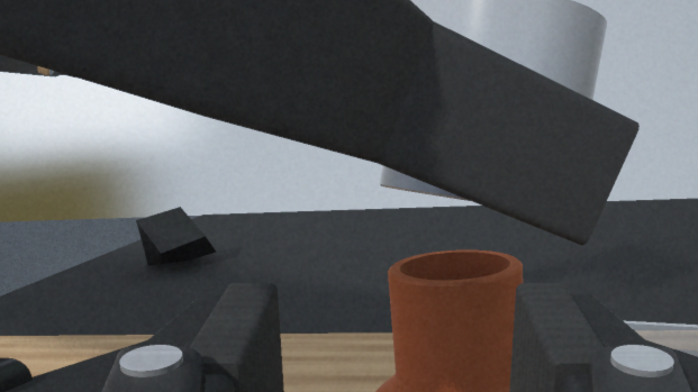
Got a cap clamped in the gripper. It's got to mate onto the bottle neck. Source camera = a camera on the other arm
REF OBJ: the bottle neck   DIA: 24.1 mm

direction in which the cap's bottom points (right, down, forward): [-0.15, 0.98, 0.16]
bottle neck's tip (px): (454, 265)
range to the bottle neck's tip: 12.8 cm
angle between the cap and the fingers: 77°
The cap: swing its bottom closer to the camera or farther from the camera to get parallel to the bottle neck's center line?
farther
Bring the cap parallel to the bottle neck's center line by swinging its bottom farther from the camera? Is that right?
yes
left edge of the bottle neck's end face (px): (390, 268)
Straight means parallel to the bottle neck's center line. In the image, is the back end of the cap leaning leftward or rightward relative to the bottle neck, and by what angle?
Rightward, 12°
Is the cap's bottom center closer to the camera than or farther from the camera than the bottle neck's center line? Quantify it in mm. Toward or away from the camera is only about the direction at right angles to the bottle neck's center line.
19 mm closer
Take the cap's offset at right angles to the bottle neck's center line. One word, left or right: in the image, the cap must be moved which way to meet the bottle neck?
left
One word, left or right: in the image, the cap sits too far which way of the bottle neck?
right
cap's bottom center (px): (474, 200)
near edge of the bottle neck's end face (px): (454, 282)
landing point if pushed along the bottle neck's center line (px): (477, 294)
